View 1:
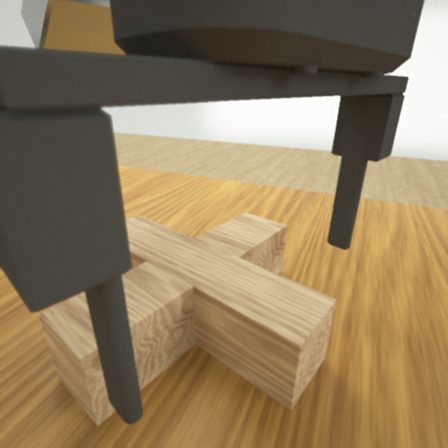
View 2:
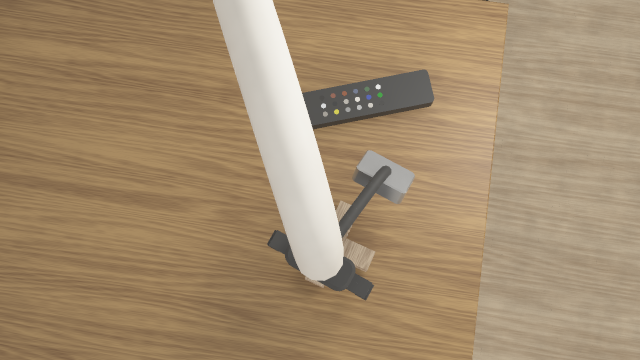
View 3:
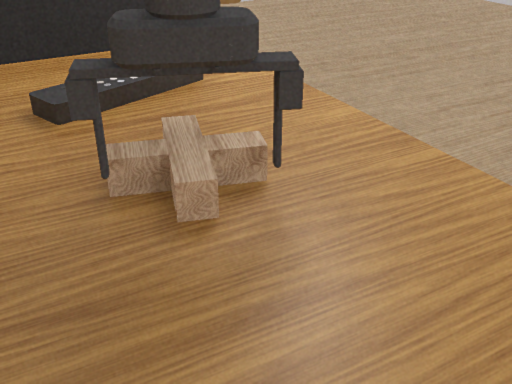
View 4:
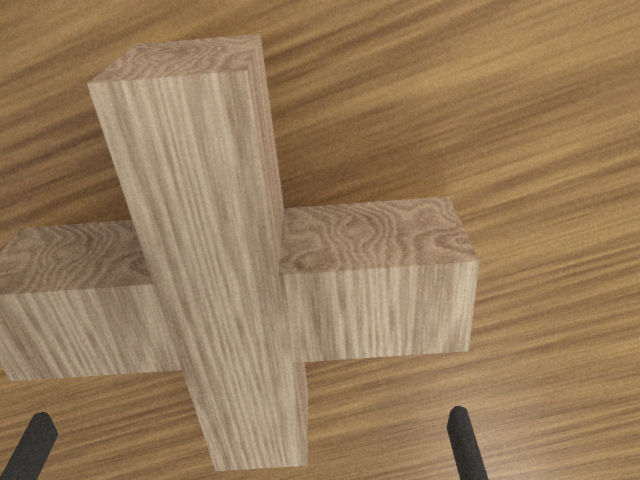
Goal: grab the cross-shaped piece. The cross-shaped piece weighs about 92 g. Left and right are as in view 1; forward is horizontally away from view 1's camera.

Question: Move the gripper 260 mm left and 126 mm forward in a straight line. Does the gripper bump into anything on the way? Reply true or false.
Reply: true
